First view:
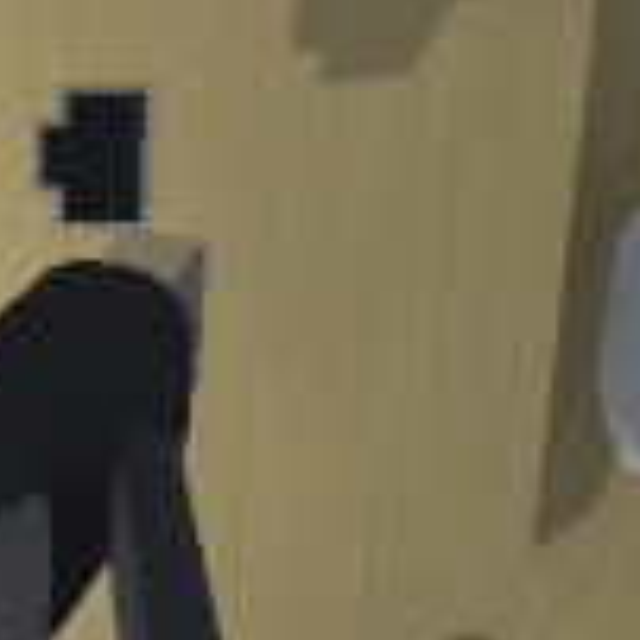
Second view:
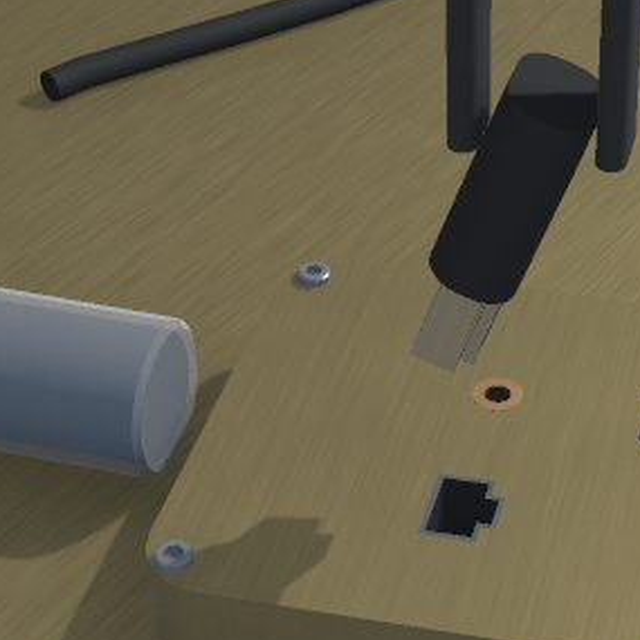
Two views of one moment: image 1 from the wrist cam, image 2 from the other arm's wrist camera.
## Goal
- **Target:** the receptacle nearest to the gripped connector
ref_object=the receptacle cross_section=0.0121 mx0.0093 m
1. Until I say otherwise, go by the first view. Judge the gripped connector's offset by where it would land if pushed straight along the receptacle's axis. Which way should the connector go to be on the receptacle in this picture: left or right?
left
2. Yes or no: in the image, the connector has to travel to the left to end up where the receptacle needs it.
Yes
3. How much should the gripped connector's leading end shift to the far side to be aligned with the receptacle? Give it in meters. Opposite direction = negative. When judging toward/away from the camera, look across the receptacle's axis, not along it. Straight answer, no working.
-0.0051
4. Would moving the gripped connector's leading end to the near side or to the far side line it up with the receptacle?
near side
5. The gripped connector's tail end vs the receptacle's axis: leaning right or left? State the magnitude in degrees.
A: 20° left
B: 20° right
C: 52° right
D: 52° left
A
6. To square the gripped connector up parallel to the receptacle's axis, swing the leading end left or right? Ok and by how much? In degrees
20° left
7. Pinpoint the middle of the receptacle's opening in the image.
(104, 157)
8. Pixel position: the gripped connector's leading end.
(162, 304)
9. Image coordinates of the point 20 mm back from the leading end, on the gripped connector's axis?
(84, 396)
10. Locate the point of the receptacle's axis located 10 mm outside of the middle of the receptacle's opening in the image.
(110, 187)
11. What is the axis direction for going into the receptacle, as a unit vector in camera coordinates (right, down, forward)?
[0.03, -0.33, 0.94]
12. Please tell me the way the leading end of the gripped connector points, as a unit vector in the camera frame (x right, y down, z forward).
[0.37, -0.32, 0.87]
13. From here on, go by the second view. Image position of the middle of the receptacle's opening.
(457, 507)
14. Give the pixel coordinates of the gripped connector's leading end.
(441, 340)
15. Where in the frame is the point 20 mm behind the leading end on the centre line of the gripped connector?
(488, 238)
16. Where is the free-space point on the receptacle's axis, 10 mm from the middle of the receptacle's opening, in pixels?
(457, 456)
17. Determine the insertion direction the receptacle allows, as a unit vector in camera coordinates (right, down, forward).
[-0.03, 0.80, 0.60]
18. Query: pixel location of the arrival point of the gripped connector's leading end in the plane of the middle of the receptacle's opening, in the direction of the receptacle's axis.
(442, 484)
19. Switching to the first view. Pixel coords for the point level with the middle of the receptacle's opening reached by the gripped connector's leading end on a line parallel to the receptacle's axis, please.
(139, 205)
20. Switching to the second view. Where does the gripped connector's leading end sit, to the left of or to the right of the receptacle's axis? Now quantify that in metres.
0.0022 m left
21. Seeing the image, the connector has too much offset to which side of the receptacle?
The left
